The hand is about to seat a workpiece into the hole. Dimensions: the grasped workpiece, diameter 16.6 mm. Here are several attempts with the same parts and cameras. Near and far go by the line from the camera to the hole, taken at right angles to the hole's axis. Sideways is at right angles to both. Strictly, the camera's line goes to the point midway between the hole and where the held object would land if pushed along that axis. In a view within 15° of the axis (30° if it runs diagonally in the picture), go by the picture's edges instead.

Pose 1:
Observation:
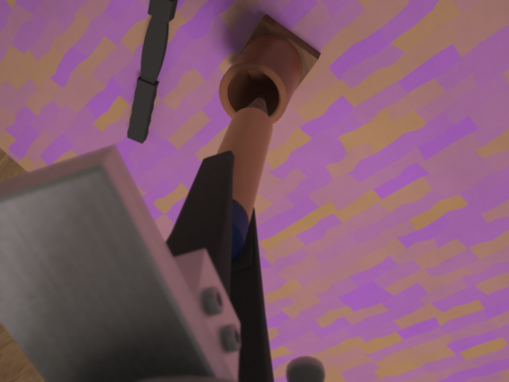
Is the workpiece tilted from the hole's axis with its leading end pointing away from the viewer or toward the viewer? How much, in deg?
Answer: Away, 6°

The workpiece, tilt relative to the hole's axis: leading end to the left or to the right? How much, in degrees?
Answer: Left, 4°
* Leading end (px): [262, 96]
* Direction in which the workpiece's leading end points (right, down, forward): [0.13, -0.51, 0.85]

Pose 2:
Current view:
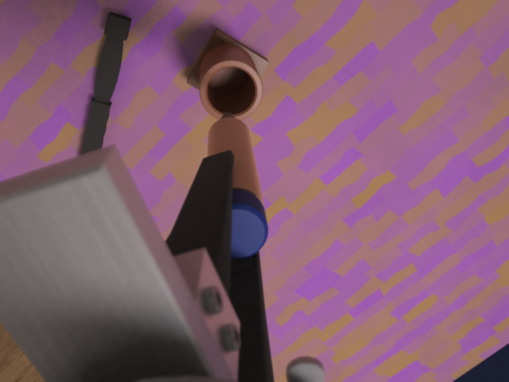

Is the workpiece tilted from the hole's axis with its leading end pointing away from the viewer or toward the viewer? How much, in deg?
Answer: Away, 1°

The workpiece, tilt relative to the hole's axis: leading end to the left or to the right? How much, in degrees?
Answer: Right, 1°
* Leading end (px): [227, 112]
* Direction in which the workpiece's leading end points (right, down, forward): [-0.07, -0.43, 0.90]

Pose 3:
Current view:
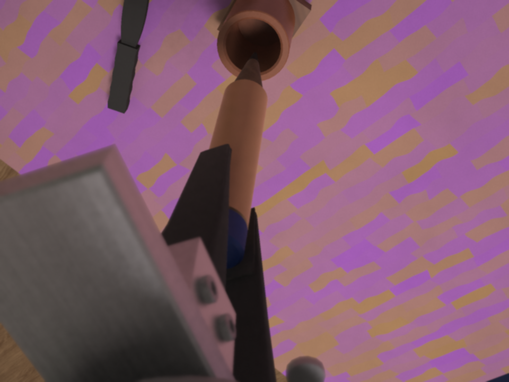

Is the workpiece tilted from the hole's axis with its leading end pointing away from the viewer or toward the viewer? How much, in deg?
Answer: Toward, 7°

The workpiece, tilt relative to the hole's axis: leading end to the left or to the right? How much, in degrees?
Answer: Left, 4°
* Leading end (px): [255, 53]
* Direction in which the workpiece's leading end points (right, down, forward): [0.10, -0.68, 0.72]

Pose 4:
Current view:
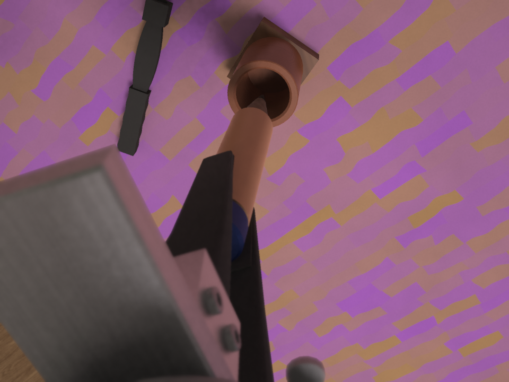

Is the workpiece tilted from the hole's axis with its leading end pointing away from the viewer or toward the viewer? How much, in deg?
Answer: 0°

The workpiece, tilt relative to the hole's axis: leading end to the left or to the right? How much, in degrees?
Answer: 0°
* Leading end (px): [262, 96]
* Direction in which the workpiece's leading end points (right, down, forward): [0.13, -0.51, 0.85]

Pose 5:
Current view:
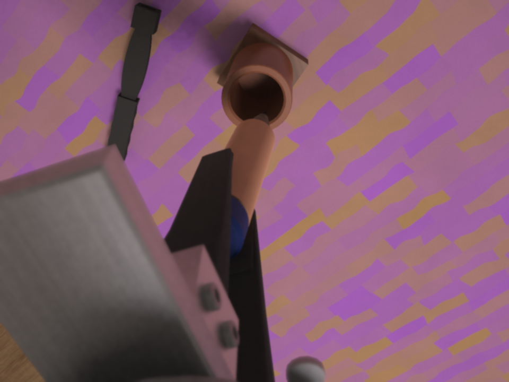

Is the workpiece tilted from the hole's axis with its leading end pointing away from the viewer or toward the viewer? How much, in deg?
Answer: Away, 3°

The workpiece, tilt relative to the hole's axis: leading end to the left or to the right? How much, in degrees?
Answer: Right, 5°
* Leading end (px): [265, 113]
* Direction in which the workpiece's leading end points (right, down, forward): [0.14, -0.43, 0.89]

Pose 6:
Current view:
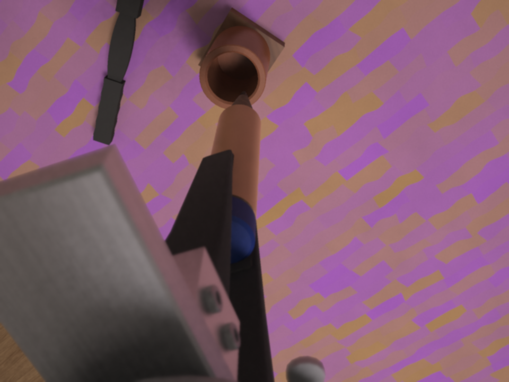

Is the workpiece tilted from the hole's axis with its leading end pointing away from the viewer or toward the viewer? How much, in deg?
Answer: Toward, 1°

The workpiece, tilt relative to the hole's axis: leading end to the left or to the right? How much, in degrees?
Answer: Left, 3°
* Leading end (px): [244, 92]
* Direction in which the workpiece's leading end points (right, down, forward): [0.03, -0.52, 0.85]
